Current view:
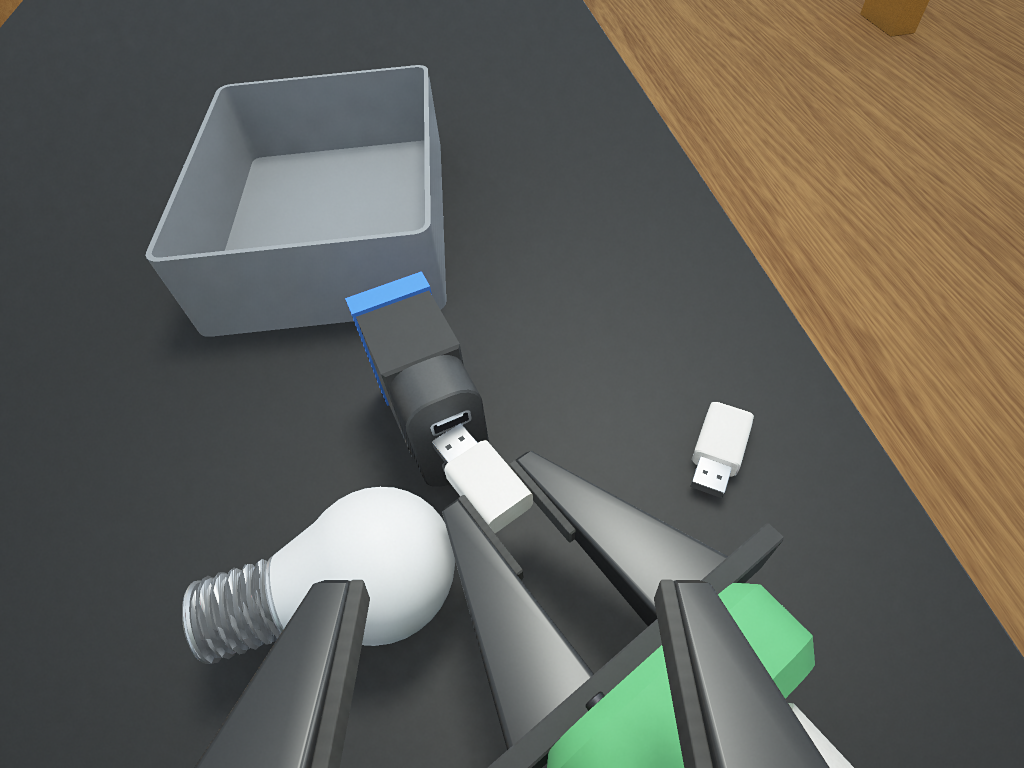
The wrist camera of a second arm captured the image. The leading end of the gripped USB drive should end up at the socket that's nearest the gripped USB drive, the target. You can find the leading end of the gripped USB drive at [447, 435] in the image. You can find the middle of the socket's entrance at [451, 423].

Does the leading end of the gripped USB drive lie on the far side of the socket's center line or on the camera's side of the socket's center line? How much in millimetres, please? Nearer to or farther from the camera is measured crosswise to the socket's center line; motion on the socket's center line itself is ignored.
3.6 mm to the far side
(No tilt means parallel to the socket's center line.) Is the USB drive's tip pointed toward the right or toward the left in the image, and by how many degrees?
Toward the left, 11°
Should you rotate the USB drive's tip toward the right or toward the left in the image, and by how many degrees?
Toward the right, 11°
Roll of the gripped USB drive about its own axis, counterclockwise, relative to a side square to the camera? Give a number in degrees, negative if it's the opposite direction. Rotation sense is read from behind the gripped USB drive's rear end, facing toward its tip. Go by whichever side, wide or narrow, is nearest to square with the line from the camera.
-13
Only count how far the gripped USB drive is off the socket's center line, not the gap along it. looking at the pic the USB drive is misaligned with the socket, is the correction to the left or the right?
to the right
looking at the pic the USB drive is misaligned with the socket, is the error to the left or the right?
to the left
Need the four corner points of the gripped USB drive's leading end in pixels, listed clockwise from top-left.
[431, 441], [460, 422], [462, 429], [433, 447]
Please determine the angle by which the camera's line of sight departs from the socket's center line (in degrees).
56
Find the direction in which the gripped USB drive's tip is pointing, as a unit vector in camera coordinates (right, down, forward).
[-0.60, -0.62, 0.51]
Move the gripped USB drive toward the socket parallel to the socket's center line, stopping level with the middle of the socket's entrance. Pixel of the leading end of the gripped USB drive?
[445, 432]
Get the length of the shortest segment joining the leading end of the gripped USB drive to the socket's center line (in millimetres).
4.8
